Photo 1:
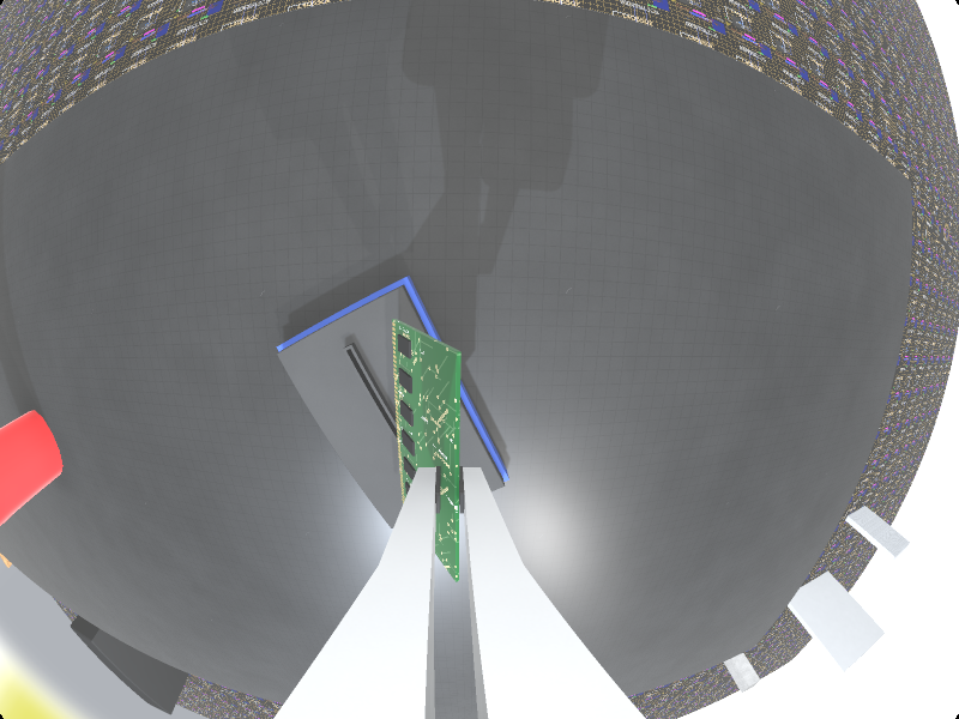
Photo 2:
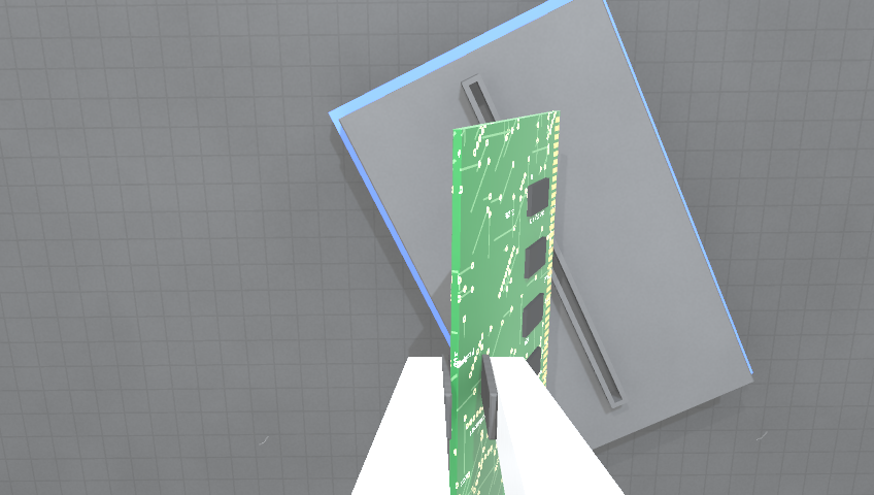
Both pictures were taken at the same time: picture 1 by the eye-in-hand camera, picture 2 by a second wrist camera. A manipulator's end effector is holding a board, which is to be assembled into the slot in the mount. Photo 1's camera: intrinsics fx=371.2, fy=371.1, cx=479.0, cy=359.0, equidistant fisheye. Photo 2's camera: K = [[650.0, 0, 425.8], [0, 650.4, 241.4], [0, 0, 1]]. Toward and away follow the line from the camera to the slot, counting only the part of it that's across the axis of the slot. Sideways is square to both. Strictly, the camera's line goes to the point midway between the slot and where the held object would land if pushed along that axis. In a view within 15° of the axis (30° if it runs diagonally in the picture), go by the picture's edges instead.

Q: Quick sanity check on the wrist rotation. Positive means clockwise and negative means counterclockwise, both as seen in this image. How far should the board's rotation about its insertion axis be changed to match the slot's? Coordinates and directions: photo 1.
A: -26°
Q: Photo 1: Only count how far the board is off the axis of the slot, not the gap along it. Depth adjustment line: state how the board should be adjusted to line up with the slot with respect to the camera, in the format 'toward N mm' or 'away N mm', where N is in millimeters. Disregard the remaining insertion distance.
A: away 10.9 mm
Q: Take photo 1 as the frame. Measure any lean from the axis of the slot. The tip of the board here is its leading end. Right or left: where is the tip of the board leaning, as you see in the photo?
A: left
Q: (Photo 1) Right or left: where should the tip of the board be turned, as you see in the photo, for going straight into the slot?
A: right
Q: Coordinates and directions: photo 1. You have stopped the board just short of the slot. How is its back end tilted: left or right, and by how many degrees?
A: Right, 25°
